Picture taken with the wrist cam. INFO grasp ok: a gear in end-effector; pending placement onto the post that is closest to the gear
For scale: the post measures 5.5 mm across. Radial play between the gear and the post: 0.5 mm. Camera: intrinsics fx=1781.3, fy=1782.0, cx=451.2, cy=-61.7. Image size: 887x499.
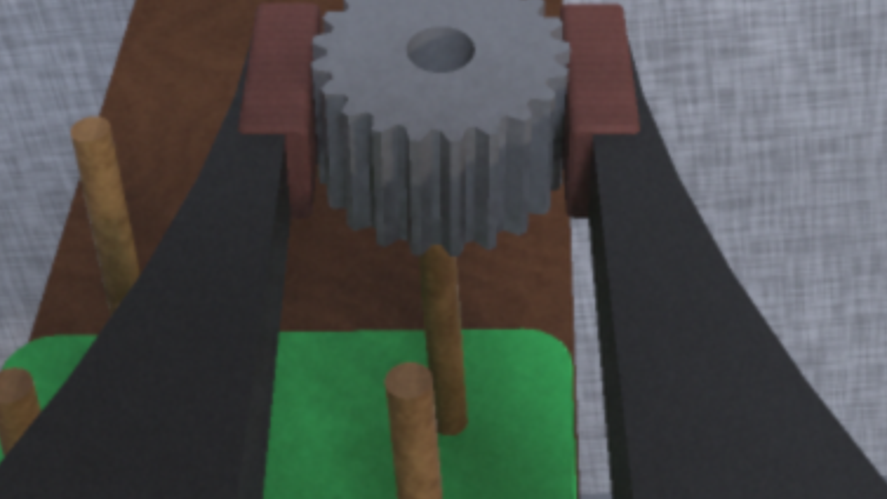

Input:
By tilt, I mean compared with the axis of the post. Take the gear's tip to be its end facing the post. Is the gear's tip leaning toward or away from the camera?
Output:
It's leaning away from the camera.
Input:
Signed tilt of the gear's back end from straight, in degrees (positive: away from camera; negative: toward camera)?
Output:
-6°
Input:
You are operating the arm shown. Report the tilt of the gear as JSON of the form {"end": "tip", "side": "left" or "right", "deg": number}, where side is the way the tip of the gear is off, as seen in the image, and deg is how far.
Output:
{"end": "tip", "side": "left", "deg": 3}
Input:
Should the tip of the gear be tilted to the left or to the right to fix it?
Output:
The tip should be tilted to the right.
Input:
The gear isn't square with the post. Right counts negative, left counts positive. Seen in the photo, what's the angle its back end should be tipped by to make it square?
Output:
3°
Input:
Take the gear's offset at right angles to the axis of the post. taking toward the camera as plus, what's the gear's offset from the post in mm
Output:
+5.6 mm
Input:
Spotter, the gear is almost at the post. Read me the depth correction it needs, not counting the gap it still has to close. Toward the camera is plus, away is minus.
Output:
-5.6 mm
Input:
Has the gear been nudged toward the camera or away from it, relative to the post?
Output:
Toward it
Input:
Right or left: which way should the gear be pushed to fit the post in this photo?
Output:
It should be pushed to the left.
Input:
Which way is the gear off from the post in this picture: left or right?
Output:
right
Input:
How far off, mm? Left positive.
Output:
-5.5 mm
